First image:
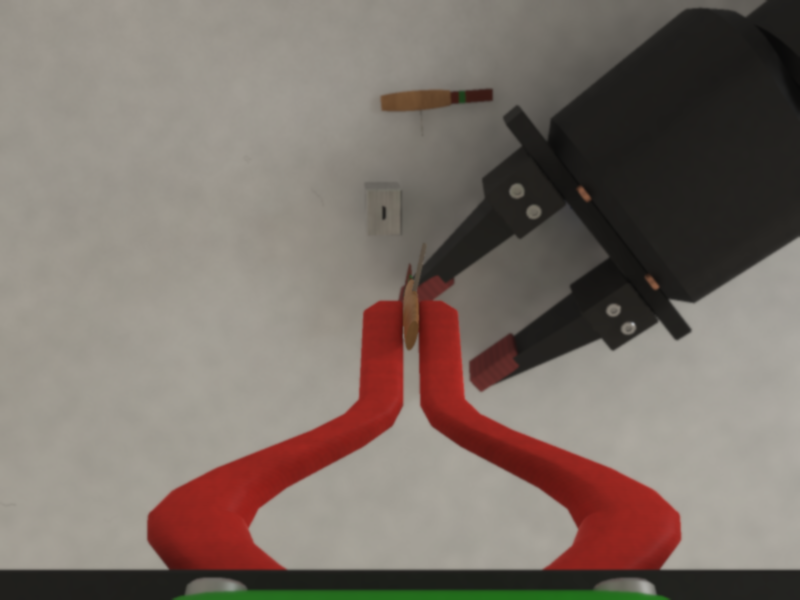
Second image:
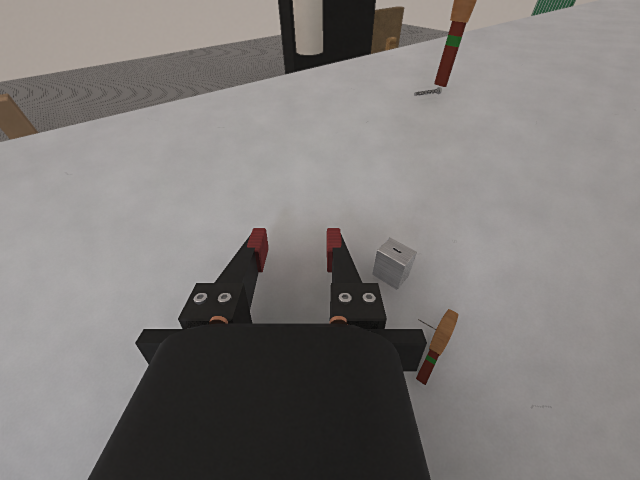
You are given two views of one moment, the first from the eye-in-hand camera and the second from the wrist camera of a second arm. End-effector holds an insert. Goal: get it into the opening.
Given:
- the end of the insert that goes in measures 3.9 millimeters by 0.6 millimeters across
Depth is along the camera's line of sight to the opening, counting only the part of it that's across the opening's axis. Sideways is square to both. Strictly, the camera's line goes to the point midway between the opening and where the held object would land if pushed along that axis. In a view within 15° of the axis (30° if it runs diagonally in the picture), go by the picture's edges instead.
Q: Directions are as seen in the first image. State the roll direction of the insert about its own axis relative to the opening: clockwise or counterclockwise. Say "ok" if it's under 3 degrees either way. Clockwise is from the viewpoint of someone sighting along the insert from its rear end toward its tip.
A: Clockwise
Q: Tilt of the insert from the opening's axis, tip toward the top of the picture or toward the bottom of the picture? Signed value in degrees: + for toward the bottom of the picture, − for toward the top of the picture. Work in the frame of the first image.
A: 1
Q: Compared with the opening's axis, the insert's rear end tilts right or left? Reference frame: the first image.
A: Left
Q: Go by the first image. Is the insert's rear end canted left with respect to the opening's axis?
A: Yes
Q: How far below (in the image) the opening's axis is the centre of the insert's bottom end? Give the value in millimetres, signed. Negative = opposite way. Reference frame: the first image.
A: 0.2
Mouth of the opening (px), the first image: (384, 213)
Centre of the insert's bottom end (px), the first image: (408, 272)
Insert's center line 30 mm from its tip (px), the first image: (411, 321)
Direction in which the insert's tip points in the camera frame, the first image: [0.00, -0.30, 0.96]
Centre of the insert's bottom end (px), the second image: (439, 85)
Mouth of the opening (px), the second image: (397, 250)
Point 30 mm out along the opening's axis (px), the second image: (411, 197)
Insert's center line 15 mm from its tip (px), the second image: (460, 14)
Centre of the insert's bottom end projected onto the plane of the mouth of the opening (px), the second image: (395, 252)
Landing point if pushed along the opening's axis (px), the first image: (388, 213)
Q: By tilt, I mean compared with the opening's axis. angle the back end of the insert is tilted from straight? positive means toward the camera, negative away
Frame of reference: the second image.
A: -4°
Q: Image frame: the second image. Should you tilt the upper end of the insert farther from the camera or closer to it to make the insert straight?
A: closer
